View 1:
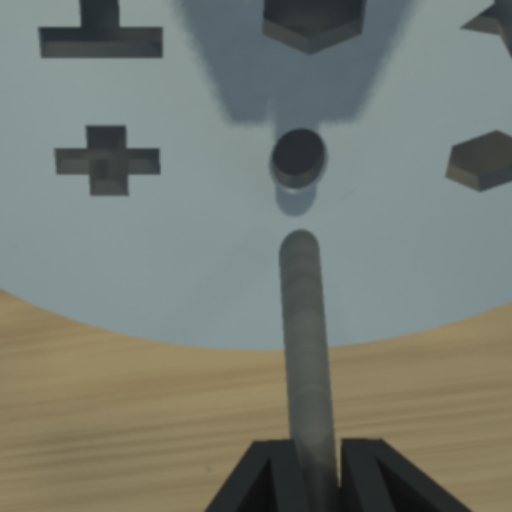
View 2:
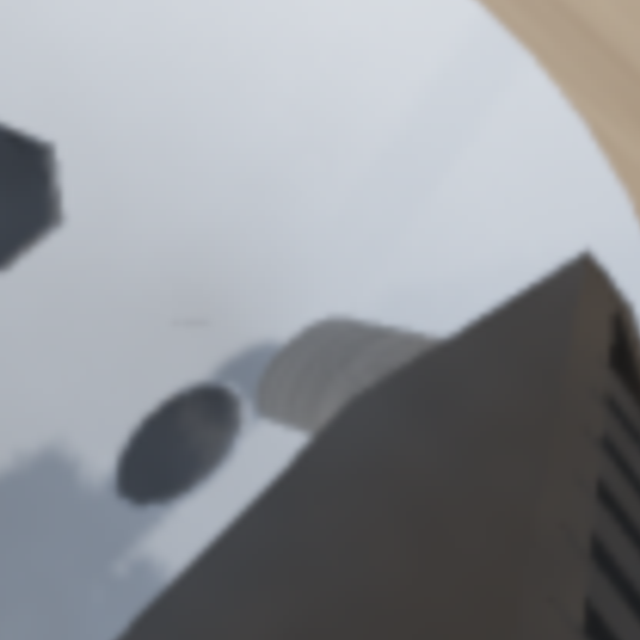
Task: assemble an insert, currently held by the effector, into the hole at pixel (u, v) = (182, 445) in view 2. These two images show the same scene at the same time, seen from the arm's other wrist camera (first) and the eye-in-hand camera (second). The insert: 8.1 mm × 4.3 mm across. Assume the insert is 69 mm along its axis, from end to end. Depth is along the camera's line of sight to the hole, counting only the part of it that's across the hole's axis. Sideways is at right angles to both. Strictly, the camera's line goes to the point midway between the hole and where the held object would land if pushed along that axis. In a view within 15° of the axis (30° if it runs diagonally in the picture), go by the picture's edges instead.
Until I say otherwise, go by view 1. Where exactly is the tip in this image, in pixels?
(299, 254)
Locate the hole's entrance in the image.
(298, 161)
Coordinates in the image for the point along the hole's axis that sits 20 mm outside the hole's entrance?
(309, 319)
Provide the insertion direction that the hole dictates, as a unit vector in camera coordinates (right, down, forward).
[-0.01, -0.82, 0.57]
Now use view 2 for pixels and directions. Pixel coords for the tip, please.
(308, 368)
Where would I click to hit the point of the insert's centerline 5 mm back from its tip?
(338, 376)
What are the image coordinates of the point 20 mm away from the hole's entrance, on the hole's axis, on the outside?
(302, 488)
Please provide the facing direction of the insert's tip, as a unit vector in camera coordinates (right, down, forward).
[-0.45, 0.07, 0.89]
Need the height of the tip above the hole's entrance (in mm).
6.1
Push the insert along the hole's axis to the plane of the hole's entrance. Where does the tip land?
(272, 359)
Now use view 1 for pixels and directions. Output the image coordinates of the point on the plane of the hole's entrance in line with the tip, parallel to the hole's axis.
(296, 209)
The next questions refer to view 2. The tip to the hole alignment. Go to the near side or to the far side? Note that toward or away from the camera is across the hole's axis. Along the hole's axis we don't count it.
Near side
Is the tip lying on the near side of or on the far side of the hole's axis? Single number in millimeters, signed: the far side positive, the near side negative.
4.0
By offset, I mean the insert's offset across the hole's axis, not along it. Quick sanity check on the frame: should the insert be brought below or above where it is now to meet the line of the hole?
Below
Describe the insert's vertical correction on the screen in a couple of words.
Move it down
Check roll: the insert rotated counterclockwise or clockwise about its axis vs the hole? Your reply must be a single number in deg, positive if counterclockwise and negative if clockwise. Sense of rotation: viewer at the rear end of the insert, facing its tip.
1.5
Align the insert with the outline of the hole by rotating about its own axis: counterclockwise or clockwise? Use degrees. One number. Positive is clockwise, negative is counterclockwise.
1.5
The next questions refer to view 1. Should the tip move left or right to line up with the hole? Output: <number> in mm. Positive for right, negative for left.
0.6
